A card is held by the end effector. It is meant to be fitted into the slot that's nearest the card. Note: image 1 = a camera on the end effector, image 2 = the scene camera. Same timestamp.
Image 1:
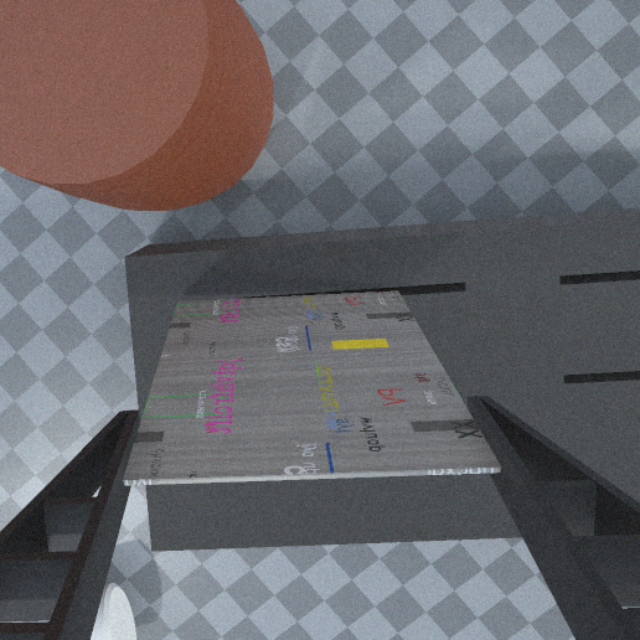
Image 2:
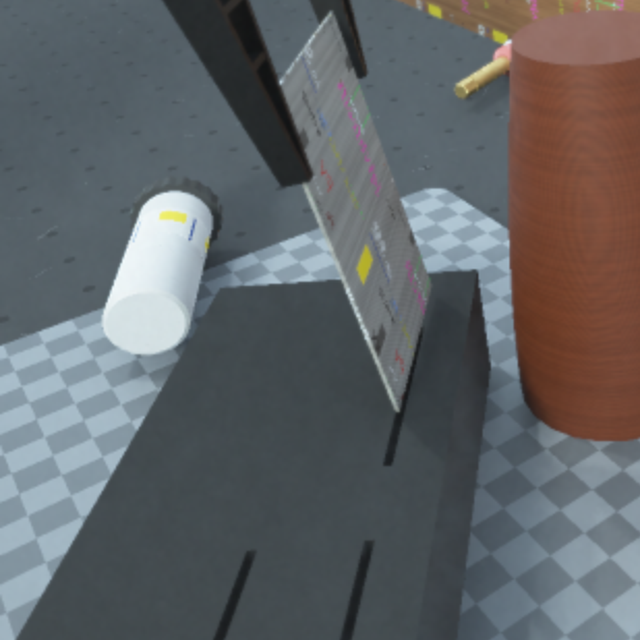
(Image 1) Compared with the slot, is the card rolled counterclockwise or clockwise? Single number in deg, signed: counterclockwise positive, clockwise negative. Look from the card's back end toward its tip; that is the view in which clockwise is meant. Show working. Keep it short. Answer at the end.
Across its tip, its midline runs from [183, 302] to [392, 292]
Matched to the slot, that would run from [183, 305] to [392, 290]
So it's rolled about 1° clockwise
=> -1

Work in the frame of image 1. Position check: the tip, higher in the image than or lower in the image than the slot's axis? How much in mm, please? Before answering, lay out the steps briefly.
Tip at [287, 297], slot at [351, 294]
Gap along the axis ≈ 2.8 mm
Pushed straight in, it lands at [287, 296]
Its miss has a component of 2.5 px down in the image
Scale that way ≈ 3.99 px/mm
Offset = 2.5 / 3.99 = 0.6 mm
=> 0.6 mm lower

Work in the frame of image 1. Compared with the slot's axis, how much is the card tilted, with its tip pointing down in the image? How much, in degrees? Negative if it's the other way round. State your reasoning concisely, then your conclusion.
Tip at [287, 297]
50 mm back along its center line: [296, 378]
If it were straight, that would be at [287, 339]
The difference has a component of 39.4 px down in the image
At about 5.3 px/mm, that's 39.4 / 5.3 = 7.4 mm
Its back end leans asin(7.4 / 50) = 9° that way, so its tip points up in the image
=> -9

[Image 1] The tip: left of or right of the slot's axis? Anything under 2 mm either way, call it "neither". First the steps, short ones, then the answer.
Tip at [287, 297], slot at [351, 294]
Gap along the axis ≈ 2.8 mm
Pushed straight in, it lands at [287, 296]
Its miss has a component of 64.2 px left
Scale that way ≈ 4.06 px/mm
Offset = 64.2 / 4.06 = 15.8 mm
=> Left
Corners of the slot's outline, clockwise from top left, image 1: [240, 297], [464, 282], [465, 291], [241, 306]
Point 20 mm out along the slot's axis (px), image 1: [358, 307]
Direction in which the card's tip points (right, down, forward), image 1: [0.05, -0.25, 0.97]
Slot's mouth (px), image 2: [405, 389]
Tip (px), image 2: [415, 343]
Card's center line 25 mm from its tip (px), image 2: [386, 267]
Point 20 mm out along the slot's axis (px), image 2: [393, 325]
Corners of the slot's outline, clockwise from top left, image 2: [416, 327], [424, 326], [392, 464], [382, 465]
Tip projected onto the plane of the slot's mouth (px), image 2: [417, 351]
